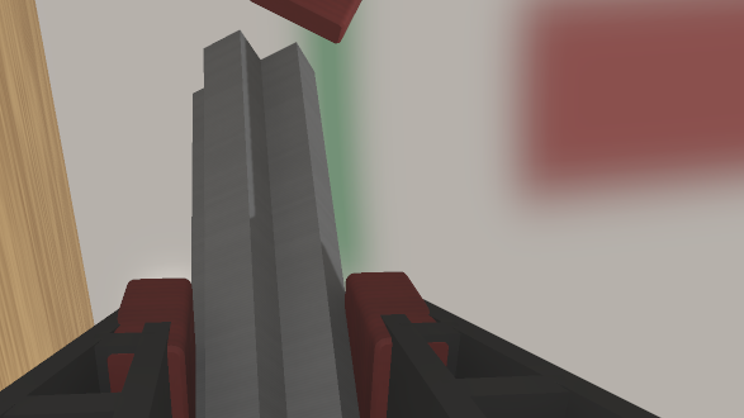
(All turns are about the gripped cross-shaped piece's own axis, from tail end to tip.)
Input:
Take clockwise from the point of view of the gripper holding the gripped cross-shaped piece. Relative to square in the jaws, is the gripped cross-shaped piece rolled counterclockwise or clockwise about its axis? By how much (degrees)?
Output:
30.5° counterclockwise
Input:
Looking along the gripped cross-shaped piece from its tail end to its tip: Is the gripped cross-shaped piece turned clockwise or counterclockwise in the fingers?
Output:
Counterclockwise
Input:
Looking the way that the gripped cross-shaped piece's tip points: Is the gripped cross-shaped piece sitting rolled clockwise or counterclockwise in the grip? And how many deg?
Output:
30.5° counterclockwise
